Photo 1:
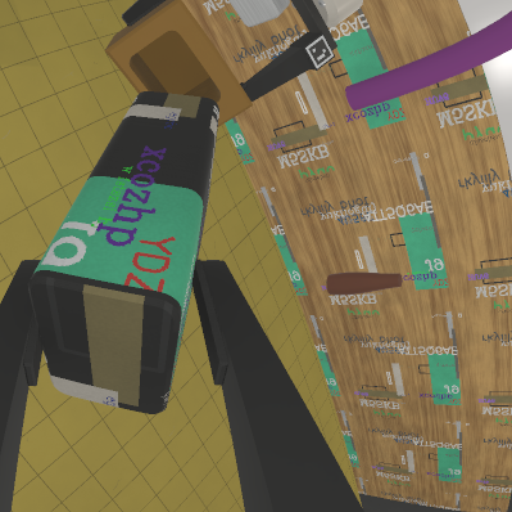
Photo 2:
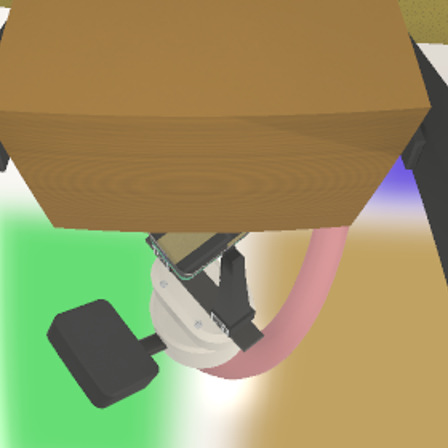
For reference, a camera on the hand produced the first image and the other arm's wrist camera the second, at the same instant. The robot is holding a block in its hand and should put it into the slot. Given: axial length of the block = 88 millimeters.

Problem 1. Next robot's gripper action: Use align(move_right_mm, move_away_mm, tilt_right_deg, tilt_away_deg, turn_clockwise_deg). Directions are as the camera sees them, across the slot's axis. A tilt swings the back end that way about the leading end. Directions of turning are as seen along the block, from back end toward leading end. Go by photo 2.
align(-4.5, -7.1, 2, -12, -38)
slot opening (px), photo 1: [175, 79]
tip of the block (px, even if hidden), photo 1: [174, 149]
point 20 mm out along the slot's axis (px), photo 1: [177, 90]
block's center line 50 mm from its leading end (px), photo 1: [144, 241]
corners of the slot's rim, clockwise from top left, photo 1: [125, 61], [174, 26], [224, 97], [176, 128]
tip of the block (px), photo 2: [209, 211]
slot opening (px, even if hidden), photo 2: [197, 139]
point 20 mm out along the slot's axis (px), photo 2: [196, 173]
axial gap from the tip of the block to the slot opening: 68.1 mm
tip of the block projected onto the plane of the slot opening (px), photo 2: [217, 114]
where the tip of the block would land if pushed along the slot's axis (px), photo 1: [170, 94]
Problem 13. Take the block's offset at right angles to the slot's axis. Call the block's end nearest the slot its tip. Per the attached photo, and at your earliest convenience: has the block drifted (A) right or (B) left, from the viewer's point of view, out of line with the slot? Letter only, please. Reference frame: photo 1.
B
